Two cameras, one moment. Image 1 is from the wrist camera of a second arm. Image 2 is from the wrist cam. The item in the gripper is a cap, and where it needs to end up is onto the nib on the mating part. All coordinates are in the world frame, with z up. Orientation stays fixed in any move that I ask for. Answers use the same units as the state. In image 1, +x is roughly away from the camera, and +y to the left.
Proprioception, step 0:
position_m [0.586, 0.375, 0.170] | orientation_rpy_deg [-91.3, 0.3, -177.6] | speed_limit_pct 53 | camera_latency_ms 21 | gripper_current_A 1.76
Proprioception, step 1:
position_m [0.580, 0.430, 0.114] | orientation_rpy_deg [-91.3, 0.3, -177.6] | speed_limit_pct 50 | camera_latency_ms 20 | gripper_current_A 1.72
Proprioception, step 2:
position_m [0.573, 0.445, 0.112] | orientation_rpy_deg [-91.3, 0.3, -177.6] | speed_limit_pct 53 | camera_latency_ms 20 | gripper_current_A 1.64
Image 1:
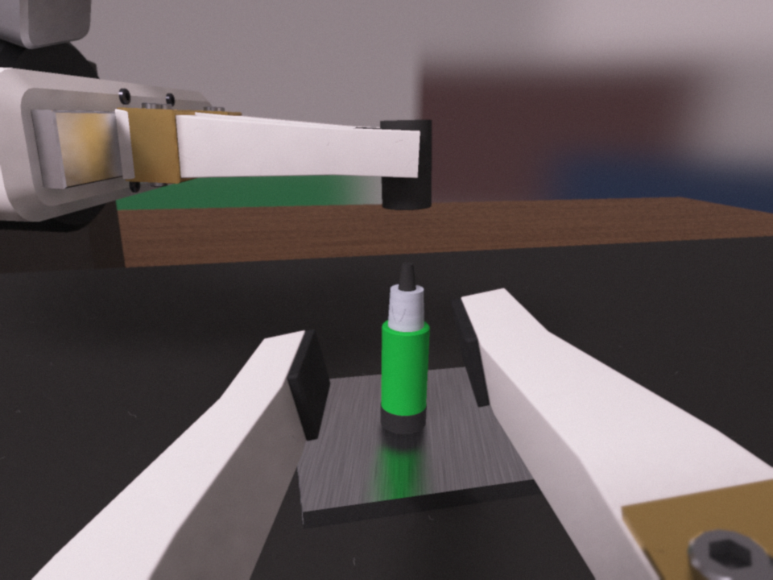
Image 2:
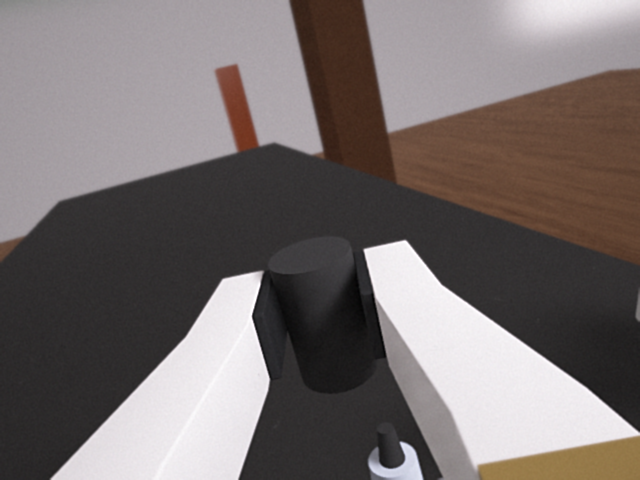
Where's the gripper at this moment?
[0.573, 0.445, 0.112]

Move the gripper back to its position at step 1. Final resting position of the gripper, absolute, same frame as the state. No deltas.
[0.580, 0.430, 0.114]

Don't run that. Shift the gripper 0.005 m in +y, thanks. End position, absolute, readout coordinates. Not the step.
[0.573, 0.450, 0.112]
